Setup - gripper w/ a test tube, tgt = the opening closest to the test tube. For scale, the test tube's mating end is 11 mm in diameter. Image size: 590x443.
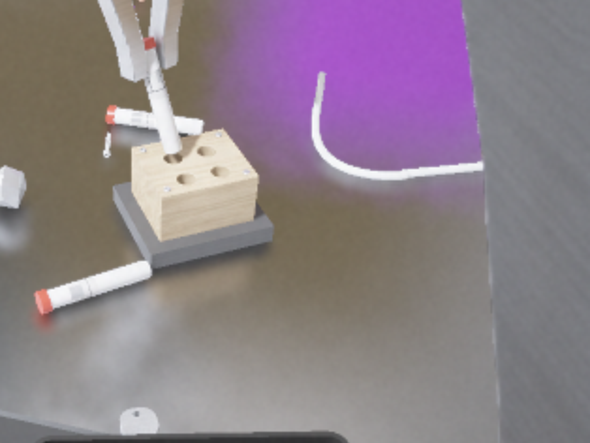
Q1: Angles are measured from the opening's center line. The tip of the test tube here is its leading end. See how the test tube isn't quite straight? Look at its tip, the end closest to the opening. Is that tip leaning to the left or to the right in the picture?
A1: Right

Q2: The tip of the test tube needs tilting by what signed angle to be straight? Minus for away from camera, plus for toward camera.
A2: -21°

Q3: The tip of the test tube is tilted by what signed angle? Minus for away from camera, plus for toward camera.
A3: +21°

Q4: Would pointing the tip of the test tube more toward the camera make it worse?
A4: Yes
